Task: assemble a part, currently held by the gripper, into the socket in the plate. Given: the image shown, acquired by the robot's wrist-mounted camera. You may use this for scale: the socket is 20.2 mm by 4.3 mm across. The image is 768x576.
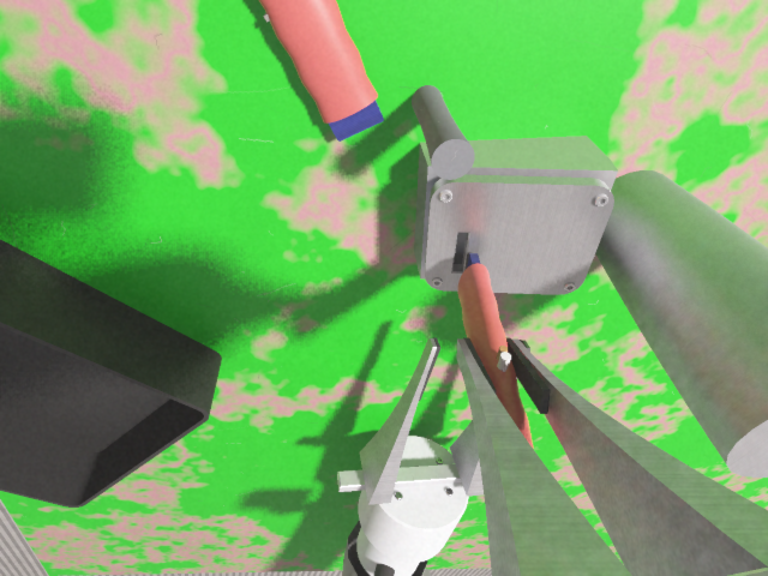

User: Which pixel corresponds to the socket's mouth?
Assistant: (460, 253)
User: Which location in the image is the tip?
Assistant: (470, 270)
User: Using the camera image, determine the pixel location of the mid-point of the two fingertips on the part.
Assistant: (486, 346)
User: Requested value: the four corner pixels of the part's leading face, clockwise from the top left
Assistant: (469, 253), (477, 253), (470, 287), (463, 287)
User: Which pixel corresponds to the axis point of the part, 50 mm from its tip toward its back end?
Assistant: (491, 368)
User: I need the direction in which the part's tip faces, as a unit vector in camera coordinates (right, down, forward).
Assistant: [0.00, -0.67, 0.75]
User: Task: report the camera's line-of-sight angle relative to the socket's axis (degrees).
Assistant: 38°
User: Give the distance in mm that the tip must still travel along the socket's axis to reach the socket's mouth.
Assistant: 2.3 mm
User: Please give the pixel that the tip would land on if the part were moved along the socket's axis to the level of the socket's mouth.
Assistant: (469, 267)
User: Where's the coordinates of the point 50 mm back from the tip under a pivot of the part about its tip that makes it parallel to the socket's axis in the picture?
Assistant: (483, 368)
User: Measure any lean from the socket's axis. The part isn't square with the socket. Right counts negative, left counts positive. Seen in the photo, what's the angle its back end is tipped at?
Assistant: -3°
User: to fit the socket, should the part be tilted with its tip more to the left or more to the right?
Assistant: right
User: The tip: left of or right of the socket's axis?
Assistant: Right
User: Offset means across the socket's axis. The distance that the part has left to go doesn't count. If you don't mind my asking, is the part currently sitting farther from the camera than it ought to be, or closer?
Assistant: farther
